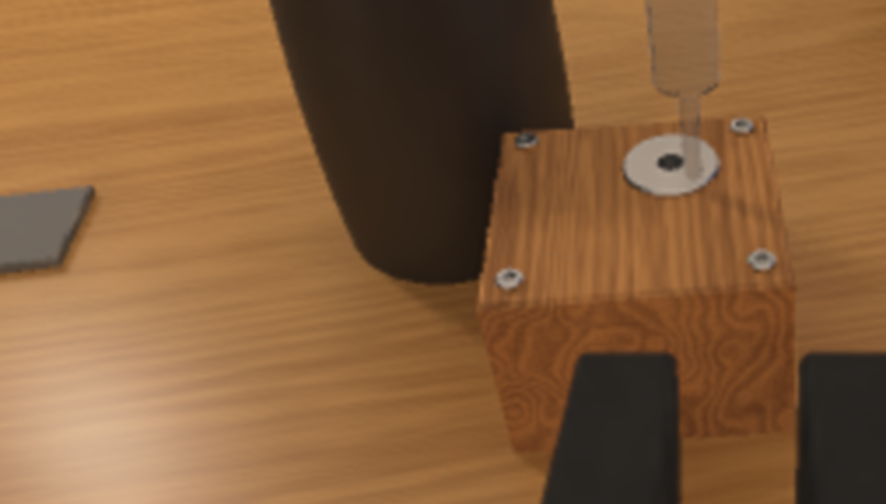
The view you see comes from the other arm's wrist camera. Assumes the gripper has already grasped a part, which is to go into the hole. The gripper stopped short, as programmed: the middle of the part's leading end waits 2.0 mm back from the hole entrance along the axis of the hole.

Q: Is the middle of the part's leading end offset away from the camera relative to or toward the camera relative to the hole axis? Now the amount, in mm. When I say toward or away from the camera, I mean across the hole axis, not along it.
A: toward, 7.0 mm

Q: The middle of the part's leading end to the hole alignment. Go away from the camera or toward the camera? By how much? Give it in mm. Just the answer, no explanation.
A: away, 7.0 mm

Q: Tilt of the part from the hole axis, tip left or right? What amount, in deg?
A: 0 degrees
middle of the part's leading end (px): (693, 174)
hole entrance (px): (670, 162)
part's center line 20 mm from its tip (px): (687, 88)
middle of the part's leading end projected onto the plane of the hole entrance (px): (693, 182)
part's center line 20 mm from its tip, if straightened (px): (687, 88)
